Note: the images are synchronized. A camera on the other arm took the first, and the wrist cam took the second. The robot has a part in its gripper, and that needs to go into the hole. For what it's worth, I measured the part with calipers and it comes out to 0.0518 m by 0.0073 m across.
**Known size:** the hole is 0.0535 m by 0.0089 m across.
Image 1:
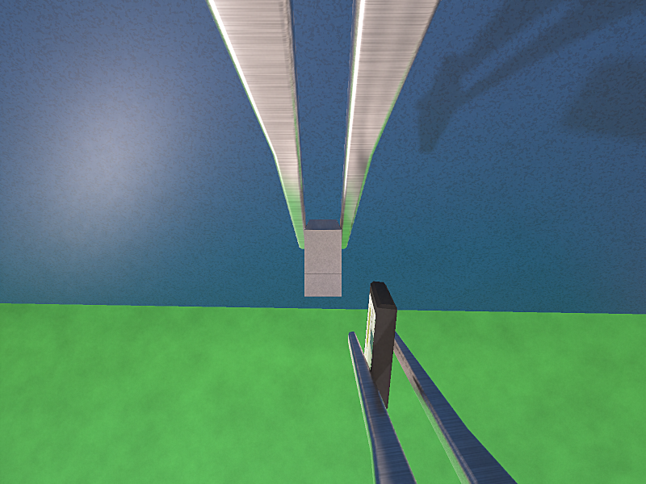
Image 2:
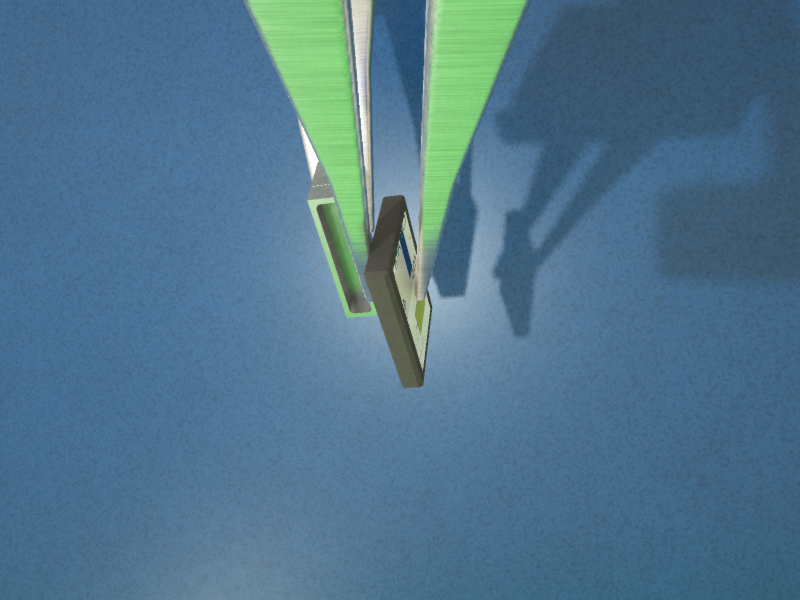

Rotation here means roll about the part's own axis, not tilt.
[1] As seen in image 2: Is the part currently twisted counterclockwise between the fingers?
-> Yes
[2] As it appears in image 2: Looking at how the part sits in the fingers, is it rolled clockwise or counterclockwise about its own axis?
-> Counterclockwise
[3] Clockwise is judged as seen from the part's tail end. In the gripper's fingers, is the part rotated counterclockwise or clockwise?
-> Counterclockwise
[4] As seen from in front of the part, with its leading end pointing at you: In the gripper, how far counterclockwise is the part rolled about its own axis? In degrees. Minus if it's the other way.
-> -12
